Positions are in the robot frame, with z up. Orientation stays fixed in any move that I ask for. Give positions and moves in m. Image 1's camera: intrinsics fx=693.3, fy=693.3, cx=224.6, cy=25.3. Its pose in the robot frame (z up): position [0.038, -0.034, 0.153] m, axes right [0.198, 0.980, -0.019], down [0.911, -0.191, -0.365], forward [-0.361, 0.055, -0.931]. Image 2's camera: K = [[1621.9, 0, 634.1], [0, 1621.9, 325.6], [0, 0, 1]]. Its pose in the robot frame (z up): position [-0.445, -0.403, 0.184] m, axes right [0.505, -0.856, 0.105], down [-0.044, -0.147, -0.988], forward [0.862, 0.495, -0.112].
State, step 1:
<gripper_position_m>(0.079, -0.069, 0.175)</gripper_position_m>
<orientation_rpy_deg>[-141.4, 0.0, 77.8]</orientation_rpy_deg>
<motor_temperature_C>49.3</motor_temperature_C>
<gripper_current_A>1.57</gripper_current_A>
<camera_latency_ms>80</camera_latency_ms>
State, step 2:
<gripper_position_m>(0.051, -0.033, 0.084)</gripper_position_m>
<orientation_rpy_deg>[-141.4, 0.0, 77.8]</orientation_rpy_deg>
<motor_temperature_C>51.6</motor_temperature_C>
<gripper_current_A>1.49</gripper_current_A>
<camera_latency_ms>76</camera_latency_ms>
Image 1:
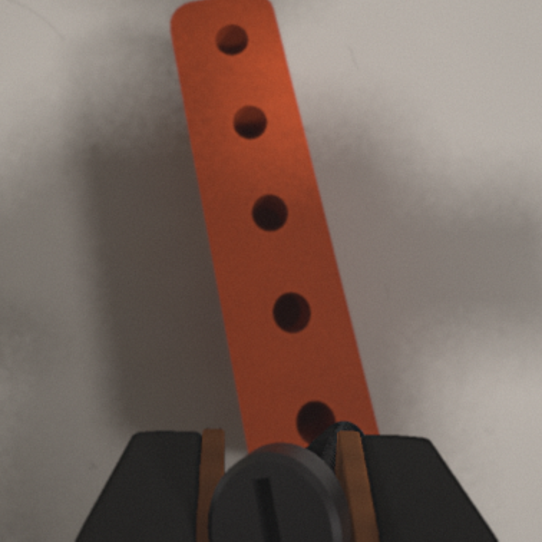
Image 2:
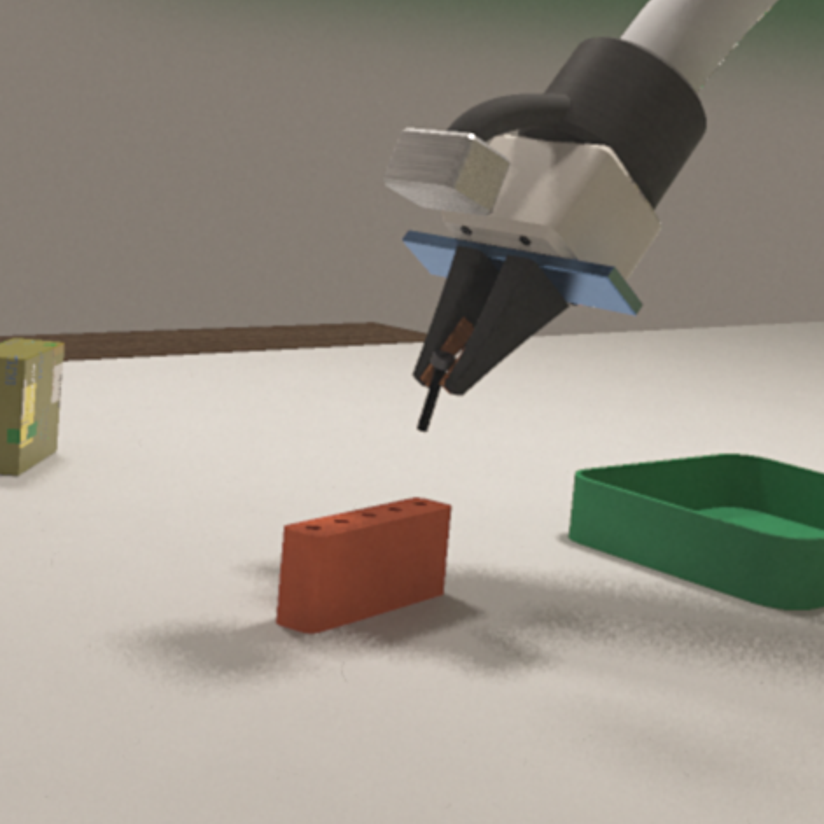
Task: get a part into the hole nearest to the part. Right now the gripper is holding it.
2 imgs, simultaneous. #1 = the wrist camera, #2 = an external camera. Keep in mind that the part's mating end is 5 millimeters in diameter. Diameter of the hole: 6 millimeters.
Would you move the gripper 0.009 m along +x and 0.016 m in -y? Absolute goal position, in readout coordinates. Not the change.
(0.060, -0.049, 0.084)

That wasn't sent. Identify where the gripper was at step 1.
(0.079, -0.069, 0.175)

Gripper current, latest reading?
1.49 A
